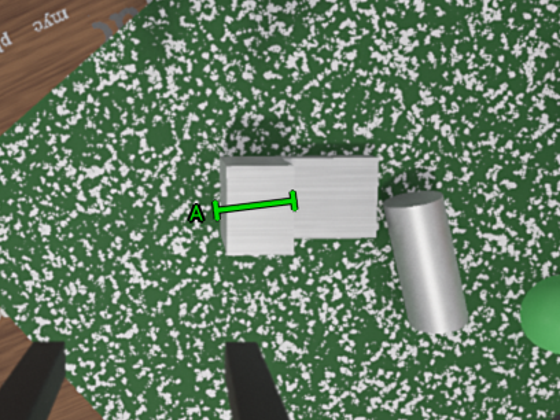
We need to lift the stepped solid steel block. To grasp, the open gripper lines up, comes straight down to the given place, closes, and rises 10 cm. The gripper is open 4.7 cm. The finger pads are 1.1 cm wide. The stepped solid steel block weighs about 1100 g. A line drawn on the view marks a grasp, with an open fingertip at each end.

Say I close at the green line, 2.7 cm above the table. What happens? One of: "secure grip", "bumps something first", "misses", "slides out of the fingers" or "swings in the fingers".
secure grip
